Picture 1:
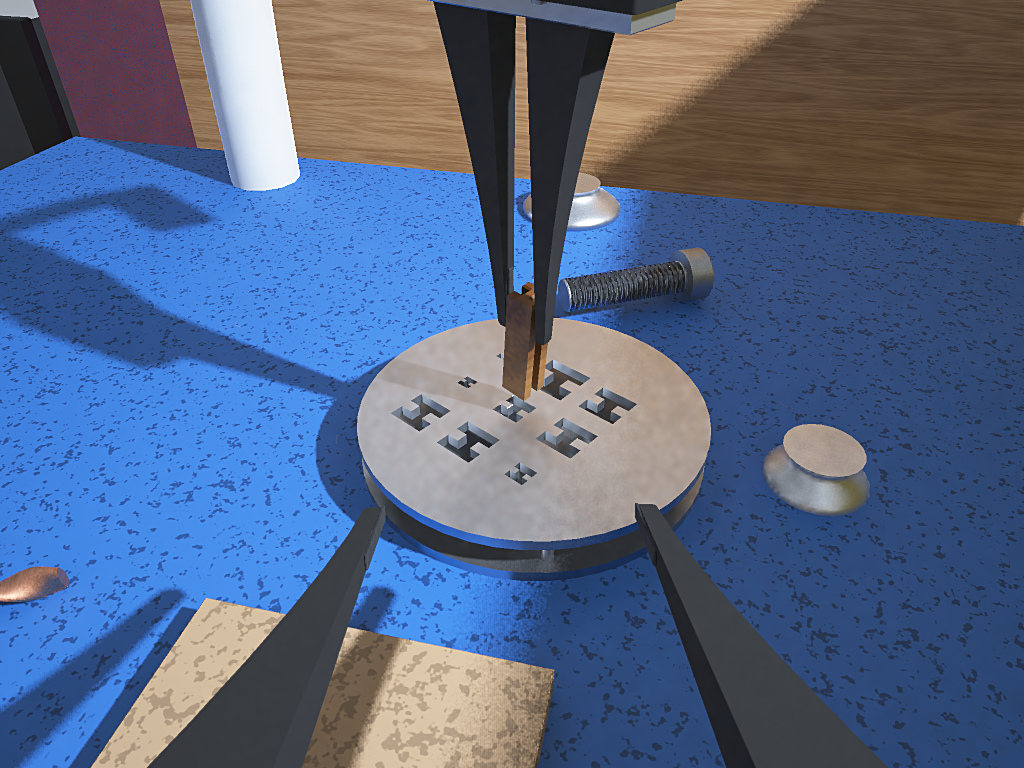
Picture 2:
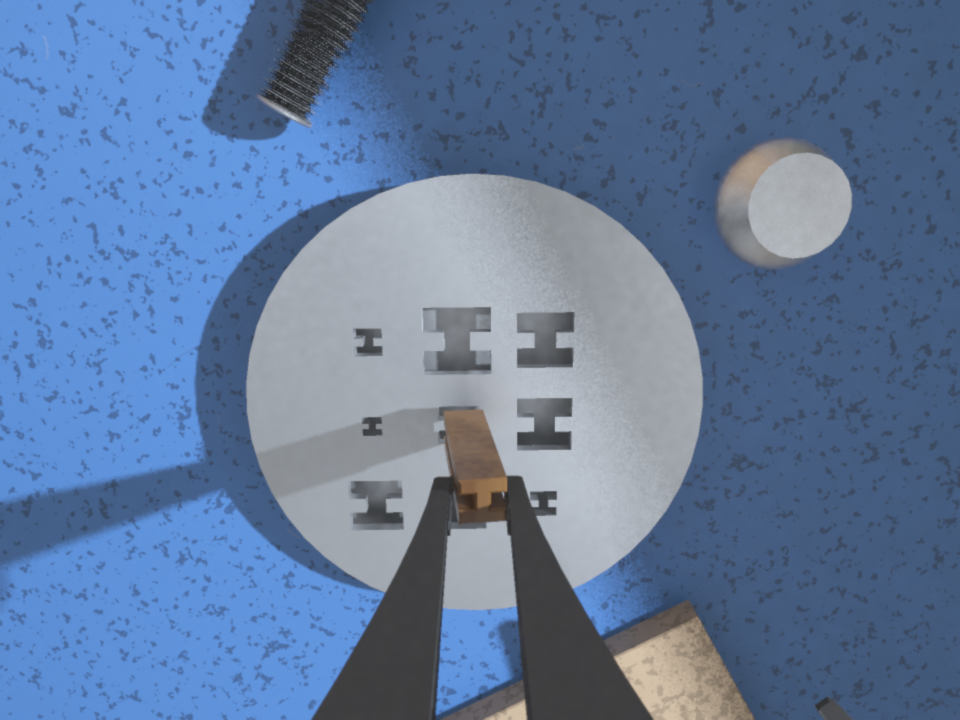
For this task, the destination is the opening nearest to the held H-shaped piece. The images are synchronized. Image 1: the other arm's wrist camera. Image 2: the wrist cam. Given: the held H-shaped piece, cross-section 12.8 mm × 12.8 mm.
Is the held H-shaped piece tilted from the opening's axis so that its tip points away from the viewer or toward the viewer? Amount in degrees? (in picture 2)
2.4° toward
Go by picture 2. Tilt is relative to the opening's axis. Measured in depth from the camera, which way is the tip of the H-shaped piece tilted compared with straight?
Toward the camera
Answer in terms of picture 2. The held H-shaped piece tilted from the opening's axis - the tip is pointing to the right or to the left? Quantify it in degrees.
6.8° left
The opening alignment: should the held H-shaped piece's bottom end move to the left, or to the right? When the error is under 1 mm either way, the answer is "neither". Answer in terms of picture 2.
Left
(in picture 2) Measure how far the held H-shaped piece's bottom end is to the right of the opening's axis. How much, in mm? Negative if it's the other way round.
+2
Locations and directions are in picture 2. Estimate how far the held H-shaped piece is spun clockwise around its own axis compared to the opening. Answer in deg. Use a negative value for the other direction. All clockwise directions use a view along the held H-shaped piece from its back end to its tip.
0.0
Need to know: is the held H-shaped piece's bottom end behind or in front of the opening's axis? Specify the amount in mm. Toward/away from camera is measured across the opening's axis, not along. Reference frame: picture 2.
3 mm in front
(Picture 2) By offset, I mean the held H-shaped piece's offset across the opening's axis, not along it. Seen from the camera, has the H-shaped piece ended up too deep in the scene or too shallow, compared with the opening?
Too shallow
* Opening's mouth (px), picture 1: (514, 408)
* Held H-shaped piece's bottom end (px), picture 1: (522, 387)
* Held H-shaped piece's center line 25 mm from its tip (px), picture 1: (526, 344)
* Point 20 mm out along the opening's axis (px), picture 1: (514, 372)
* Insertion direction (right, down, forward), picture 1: [0.00, 0.80, 0.60]
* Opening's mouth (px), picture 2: (458, 425)
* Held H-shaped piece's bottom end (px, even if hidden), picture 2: (463, 427)
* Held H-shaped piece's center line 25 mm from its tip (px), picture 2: (471, 459)
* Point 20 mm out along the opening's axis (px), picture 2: (456, 446)
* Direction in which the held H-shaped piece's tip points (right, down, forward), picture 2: [-0.12, -0.29, 0.95]
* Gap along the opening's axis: 11 mm
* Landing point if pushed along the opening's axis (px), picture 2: (463, 416)
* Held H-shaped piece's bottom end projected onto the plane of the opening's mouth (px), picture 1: (522, 407)
